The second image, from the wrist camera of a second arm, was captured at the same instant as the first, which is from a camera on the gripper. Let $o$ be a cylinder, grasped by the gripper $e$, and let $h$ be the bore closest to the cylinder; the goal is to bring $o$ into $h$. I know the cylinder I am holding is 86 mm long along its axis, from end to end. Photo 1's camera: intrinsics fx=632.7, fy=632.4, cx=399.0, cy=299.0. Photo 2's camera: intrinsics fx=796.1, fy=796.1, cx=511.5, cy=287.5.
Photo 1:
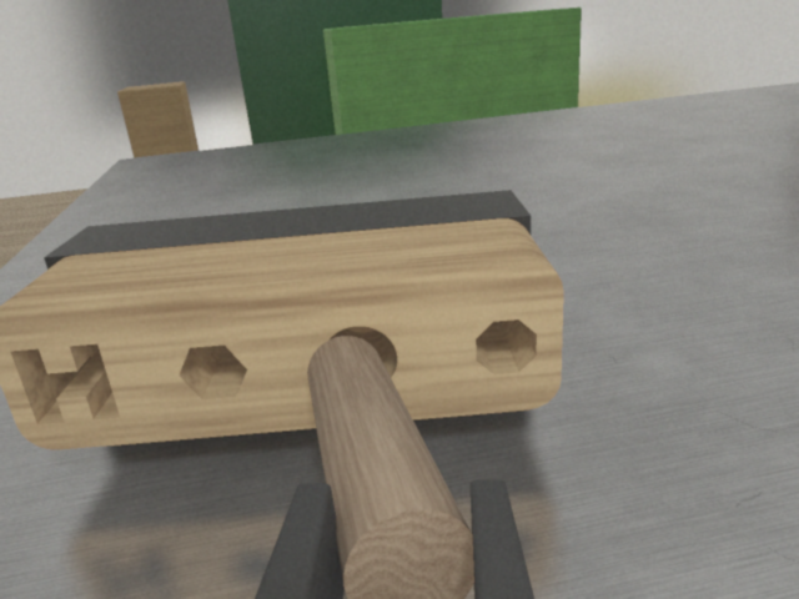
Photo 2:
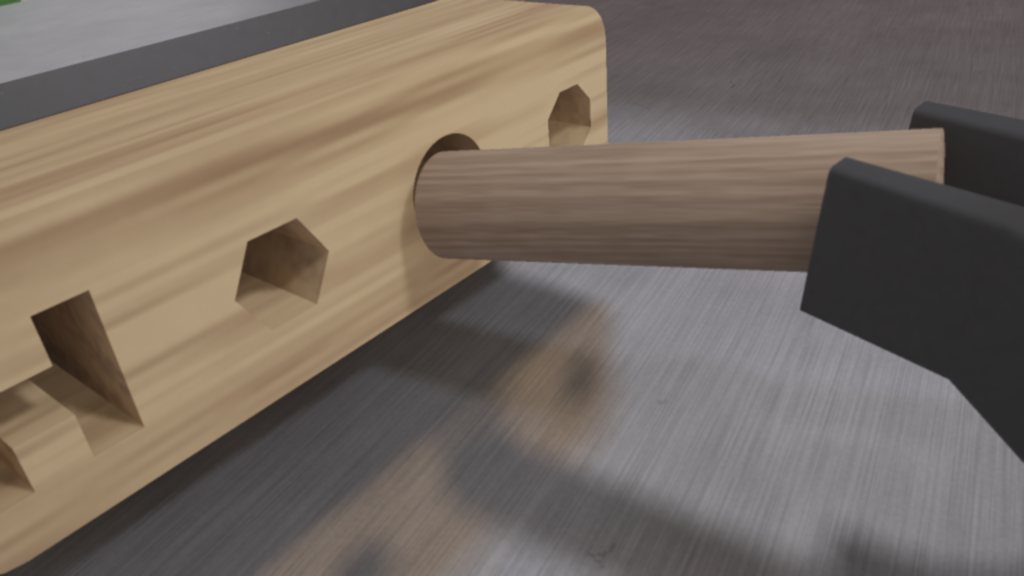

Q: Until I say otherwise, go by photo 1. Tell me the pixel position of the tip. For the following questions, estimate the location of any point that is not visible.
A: (345, 371)
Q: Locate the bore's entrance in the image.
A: (359, 360)
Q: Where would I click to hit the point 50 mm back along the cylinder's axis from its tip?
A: (374, 457)
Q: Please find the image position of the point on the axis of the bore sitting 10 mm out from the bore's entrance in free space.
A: (358, 378)
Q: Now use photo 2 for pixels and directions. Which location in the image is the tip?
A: (447, 205)
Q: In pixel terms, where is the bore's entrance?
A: (451, 186)
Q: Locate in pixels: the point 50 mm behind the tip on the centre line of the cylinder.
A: (693, 204)
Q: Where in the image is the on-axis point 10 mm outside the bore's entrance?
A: (488, 196)
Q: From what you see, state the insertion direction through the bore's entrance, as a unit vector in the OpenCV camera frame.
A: [-0.78, -0.26, 0.57]
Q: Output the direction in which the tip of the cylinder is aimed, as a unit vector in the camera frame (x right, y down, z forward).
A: [-0.86, -0.05, 0.51]
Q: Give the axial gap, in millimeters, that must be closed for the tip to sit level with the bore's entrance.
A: 2.6 mm
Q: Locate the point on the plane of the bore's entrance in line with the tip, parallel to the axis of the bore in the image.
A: (438, 202)
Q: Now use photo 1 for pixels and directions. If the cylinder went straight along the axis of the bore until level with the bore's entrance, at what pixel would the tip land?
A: (345, 367)
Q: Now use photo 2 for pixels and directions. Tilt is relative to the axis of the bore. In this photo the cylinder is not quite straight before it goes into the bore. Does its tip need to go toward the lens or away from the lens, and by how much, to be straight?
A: Away from the lens, 4.6°
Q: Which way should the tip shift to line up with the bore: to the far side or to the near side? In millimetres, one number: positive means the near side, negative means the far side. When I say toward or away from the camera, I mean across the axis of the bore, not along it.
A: -2.6
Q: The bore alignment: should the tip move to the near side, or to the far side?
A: far side
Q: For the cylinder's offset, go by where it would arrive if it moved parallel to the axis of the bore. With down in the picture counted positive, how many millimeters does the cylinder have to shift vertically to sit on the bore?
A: -3.8 mm
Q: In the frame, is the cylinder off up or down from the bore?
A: down
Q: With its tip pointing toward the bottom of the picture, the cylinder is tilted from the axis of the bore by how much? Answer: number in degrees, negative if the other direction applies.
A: 12.7
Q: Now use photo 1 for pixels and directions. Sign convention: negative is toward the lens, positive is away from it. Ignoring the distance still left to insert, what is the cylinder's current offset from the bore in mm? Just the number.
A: 2.6
